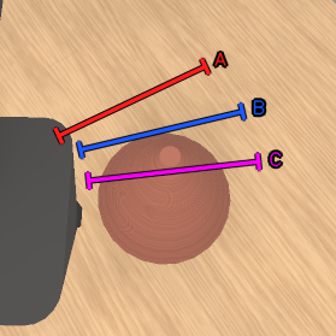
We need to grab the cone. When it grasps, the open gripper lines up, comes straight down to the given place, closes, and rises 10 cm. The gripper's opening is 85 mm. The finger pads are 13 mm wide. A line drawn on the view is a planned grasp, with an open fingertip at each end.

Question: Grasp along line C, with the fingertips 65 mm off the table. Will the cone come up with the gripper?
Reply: Yes
